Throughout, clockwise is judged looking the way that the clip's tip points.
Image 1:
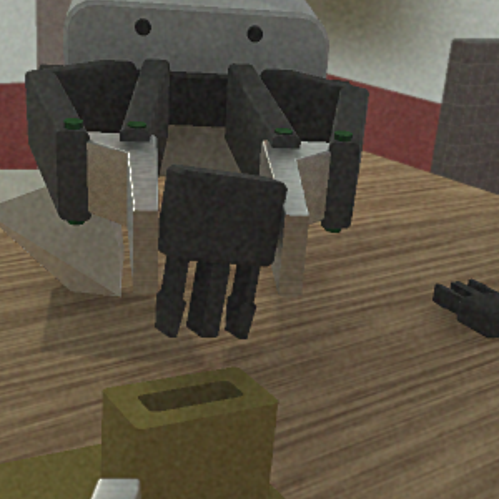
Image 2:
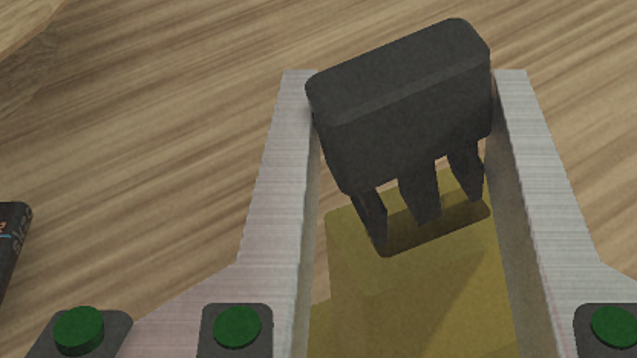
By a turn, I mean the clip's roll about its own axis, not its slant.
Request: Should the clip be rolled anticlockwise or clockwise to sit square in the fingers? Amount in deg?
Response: 24° clockwise
